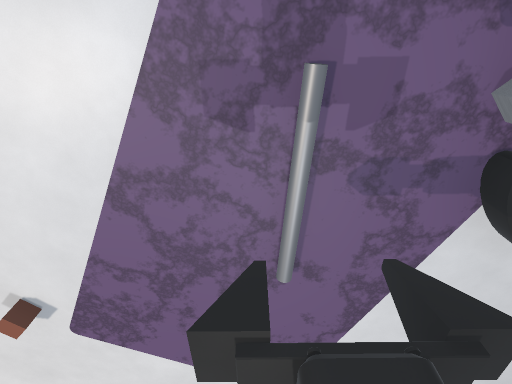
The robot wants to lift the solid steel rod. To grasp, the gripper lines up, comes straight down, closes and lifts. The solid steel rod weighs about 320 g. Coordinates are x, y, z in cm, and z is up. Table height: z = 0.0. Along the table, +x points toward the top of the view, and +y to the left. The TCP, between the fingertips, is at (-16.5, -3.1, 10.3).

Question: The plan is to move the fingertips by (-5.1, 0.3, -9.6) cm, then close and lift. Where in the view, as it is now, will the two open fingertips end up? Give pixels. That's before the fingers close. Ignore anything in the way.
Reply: (258, 232) and (326, 231)

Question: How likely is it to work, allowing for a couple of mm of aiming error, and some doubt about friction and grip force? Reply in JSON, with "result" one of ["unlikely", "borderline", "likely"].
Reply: {"result": "borderline"}
